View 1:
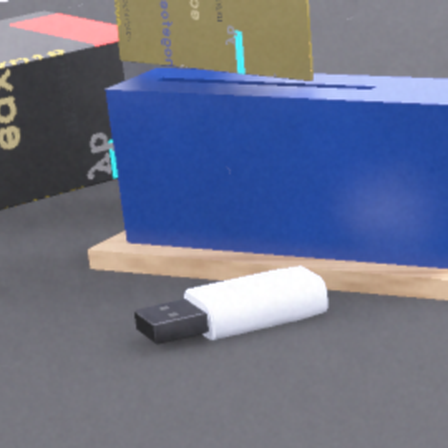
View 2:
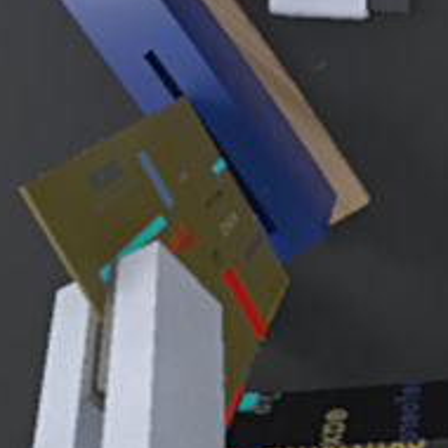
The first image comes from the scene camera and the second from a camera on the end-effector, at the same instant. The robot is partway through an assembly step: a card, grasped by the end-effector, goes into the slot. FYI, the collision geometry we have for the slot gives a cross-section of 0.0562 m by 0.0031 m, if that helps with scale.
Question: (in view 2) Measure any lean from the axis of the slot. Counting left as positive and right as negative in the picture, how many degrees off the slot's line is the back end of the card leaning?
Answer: 2°
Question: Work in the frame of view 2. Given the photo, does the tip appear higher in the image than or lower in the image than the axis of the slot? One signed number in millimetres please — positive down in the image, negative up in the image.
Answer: 10.8
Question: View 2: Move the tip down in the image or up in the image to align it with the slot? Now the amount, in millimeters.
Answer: Up, 10.8 mm
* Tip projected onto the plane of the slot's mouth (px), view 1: [215, 80]
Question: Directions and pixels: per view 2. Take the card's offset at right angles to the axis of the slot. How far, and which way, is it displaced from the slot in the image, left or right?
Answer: 7.4 mm right
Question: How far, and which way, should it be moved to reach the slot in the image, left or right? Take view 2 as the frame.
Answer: 7.4 mm left
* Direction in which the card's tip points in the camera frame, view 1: [0.04, 0.90, 0.44]
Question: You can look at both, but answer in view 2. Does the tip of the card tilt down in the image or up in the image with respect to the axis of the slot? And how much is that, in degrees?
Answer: Down, 1°
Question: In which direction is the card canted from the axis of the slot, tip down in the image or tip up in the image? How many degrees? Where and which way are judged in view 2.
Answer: Down, 1°
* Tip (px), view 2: [237, 189]
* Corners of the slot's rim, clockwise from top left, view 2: [142, 55], [151, 48], [279, 231], [269, 236]
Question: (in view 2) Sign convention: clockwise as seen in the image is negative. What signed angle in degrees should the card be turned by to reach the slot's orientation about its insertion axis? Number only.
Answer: 5
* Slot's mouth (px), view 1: [263, 83]
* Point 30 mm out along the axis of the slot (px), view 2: [180, 176]
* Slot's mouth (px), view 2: [212, 143]
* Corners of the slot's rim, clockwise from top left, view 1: [154, 80], [162, 77], [377, 86], [370, 89]
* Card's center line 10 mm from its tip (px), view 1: [211, 26]
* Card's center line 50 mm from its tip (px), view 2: [178, 257]
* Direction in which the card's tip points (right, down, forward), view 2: [0.34, -0.37, 0.87]
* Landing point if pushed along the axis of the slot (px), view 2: [239, 187]
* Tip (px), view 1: [214, 70]
